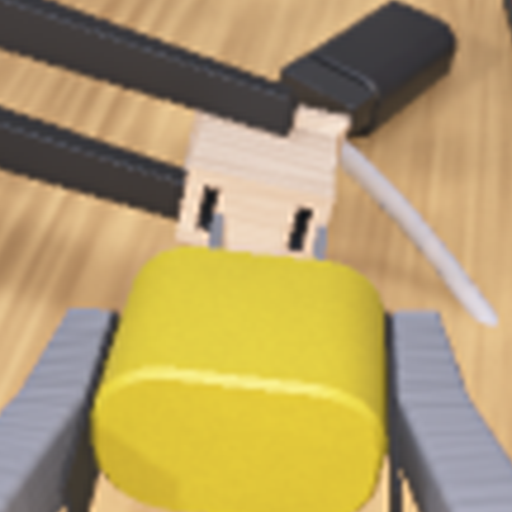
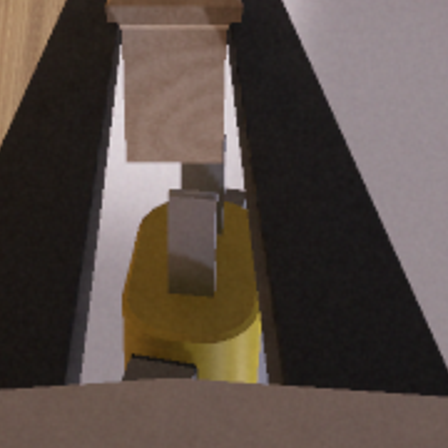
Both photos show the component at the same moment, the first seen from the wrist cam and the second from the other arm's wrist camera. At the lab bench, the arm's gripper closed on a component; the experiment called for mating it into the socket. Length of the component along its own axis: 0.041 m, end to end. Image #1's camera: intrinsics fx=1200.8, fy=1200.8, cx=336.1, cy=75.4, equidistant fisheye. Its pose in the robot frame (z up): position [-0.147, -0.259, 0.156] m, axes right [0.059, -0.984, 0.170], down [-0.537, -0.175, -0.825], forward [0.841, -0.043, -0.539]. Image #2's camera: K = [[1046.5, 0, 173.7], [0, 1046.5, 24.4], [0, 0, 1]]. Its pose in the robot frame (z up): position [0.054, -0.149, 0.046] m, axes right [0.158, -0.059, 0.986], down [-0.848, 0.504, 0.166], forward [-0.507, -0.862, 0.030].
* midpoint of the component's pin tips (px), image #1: [269, 239]
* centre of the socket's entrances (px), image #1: [253, 219]
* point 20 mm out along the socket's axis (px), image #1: [240, 303]
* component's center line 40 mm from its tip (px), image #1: [237, 449]
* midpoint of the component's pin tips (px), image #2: [198, 162]
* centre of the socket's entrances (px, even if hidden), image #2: [174, 114]
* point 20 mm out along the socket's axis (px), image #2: [174, 232]
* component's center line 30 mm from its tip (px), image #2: [195, 323]
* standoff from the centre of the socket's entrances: 9 mm
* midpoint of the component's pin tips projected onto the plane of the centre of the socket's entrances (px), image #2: [198, 104]
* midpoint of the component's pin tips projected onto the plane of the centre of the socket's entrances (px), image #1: [273, 202]
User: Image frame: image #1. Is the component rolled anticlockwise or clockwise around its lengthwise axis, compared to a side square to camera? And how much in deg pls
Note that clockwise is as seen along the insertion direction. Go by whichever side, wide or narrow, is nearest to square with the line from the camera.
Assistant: anticlockwise, 3°
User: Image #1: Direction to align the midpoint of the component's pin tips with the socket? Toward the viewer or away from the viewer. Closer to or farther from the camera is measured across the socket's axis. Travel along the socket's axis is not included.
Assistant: away
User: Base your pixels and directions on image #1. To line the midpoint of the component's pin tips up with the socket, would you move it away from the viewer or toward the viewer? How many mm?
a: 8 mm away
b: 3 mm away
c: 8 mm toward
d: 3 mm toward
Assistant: b
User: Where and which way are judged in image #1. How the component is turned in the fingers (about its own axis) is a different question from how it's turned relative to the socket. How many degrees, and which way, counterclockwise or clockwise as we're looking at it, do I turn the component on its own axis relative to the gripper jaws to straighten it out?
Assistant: 6 degrees counterclockwise
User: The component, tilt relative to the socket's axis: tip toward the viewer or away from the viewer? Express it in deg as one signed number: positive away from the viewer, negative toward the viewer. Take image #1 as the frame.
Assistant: 0
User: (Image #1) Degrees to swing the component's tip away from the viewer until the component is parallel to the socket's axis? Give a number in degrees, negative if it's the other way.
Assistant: 0
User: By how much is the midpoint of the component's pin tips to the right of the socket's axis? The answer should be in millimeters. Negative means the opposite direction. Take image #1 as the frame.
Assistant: 2
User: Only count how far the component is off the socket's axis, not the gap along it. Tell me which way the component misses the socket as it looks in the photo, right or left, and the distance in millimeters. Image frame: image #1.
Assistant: Right, 2 millimeters
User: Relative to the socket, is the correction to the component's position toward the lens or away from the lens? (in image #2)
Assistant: Toward the lens
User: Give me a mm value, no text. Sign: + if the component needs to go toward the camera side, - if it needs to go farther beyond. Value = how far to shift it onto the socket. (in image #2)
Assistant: 2
